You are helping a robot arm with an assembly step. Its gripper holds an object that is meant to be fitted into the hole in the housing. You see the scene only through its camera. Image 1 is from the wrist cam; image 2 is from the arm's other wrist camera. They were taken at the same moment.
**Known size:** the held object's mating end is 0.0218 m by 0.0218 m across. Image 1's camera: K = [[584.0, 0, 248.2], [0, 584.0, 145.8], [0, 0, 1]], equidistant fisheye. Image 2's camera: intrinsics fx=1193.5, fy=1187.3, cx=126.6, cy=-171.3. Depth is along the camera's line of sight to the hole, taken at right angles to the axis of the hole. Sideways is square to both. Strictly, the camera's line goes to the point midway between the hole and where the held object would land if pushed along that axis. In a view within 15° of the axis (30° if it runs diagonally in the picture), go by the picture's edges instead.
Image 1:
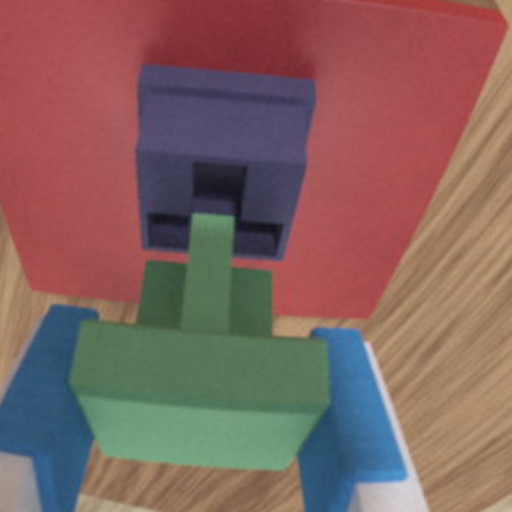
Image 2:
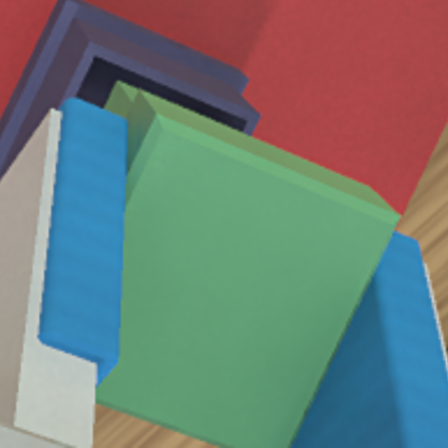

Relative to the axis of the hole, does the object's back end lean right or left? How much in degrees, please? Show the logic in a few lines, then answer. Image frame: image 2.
Leading end at (153, 184)
30 mm back along its center line: (216, 289)
If it were straight, that would be at (216, 289)
The difference has a component of 0.0 px left
At about 9.4 px/mm, that's 0.0 / 9.4 = 0.0 mm
Its back end leans asin(0.0 / 30) = 0° that way
So: 0°
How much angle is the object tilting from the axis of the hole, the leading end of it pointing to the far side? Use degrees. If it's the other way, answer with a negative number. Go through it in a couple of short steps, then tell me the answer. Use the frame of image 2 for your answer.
If it were straight, the object would be seen about 25° from end-on
It's seen about 25° from end-on
Its back end leans 25 - 25 = 0°
So: 0
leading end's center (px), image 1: (210, 252)
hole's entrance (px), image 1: (216, 211)
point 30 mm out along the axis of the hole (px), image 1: (203, 372)
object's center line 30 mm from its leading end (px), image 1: (197, 425)
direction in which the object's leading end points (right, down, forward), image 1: [0.03, -0.70, 0.71]
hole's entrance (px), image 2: (134, 167)
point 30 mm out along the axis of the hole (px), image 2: (190, 263)
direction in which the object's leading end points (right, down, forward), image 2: [-0.20, -0.09, 0.98]
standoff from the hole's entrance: 7.9 mm
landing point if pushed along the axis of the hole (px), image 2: (140, 162)
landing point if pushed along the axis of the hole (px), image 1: (213, 215)
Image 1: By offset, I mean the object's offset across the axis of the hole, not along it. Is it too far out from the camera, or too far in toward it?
Too far out from the camera, 1.0 mm.
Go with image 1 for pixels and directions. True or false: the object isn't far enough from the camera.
False
